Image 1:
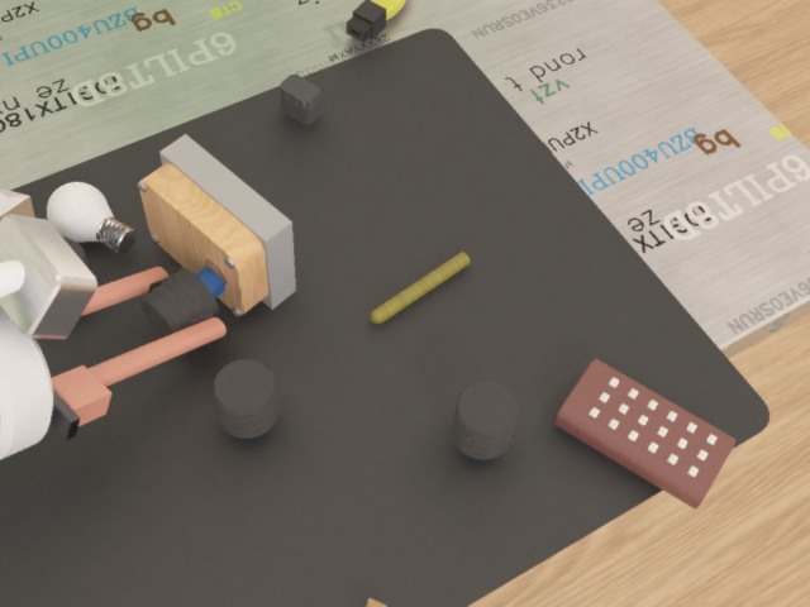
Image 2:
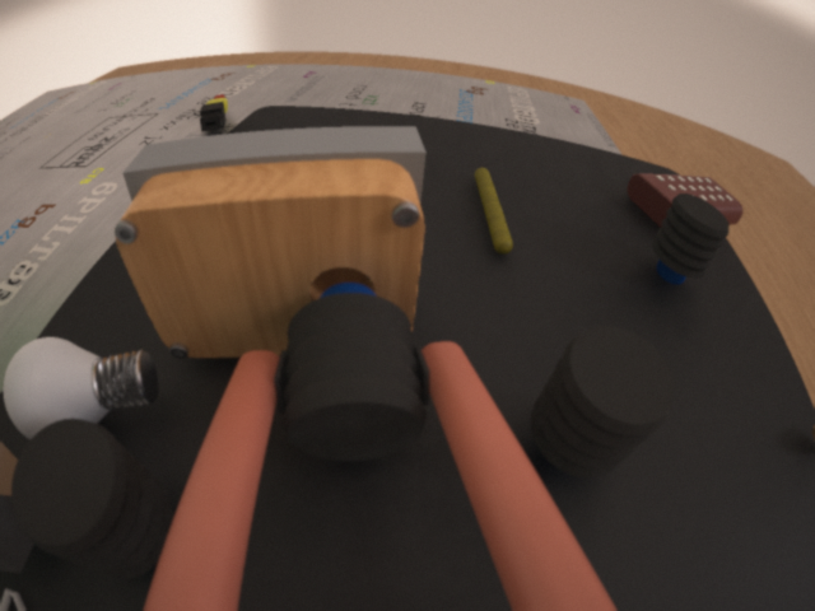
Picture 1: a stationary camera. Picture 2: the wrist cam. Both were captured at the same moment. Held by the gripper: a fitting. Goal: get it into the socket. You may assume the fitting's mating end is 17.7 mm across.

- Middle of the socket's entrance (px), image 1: [215, 272]
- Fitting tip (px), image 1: [215, 278]
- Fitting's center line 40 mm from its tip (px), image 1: [160, 321]
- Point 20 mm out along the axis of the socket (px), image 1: [187, 292]
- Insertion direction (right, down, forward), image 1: [0.69, -0.59, 0.43]
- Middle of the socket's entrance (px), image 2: [341, 292]
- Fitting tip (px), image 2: [348, 303]
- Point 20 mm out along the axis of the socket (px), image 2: [343, 347]
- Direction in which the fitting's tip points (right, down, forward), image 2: [-0.13, -0.73, 0.67]
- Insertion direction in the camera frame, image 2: [-0.13, -0.72, 0.68]
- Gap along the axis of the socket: 1.7 mm
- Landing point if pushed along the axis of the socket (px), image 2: [348, 299]
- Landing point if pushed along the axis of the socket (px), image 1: [217, 276]
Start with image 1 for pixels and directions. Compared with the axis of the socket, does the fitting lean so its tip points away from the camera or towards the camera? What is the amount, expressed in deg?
Towards, 1 deg
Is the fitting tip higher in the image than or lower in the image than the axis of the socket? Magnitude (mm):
Lower, 3.0 mm
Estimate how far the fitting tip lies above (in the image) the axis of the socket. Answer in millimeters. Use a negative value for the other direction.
-3.0
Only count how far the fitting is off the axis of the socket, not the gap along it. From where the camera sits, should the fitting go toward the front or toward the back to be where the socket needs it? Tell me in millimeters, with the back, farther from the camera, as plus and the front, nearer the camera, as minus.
-1.8 mm
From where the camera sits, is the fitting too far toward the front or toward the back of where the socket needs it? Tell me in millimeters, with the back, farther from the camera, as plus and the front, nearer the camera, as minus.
+1.8 mm
